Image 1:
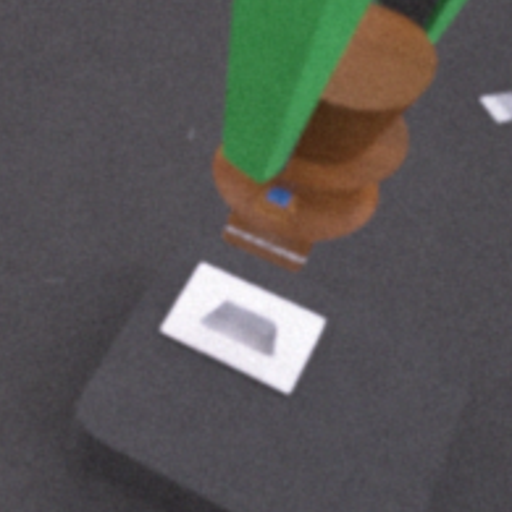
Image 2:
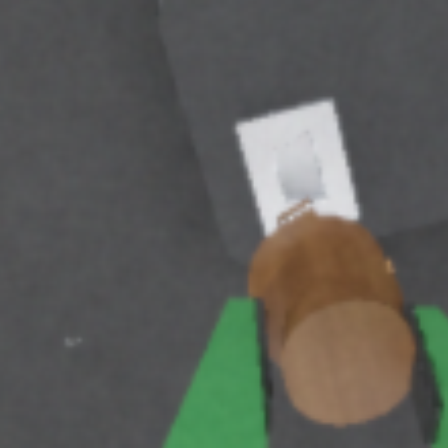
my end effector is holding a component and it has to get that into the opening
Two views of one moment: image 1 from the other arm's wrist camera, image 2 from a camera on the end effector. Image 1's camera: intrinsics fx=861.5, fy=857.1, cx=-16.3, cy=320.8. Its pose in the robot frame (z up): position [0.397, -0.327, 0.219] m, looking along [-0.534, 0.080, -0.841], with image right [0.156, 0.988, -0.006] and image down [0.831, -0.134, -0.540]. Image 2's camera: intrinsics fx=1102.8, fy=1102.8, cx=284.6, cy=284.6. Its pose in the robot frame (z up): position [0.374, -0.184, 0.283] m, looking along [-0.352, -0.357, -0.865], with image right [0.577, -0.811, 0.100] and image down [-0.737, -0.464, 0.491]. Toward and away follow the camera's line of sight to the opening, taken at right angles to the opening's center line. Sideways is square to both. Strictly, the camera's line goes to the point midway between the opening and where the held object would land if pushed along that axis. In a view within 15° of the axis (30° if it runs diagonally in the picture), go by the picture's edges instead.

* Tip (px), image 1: (266,243)
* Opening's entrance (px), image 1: (243,324)
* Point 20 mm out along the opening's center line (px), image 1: (269,268)
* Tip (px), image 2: (300,234)
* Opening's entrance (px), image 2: (299,172)
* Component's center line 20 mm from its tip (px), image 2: (318,282)
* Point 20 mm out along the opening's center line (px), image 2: (310,213)
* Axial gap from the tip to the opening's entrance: 22.9 mm
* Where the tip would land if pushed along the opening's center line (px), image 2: (288,186)
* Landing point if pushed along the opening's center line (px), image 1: (237,309)
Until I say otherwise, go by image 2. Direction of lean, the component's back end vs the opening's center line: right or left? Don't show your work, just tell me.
Right
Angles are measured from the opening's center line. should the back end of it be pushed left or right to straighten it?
left
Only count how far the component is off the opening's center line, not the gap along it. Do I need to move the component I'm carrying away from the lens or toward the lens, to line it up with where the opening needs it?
I need to move it toward the lens.
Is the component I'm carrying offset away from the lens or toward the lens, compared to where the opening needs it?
It's offset away from the lens.
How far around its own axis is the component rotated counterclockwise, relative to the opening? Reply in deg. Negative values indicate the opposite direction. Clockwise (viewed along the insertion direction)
0
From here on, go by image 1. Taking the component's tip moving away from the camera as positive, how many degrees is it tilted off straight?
3°
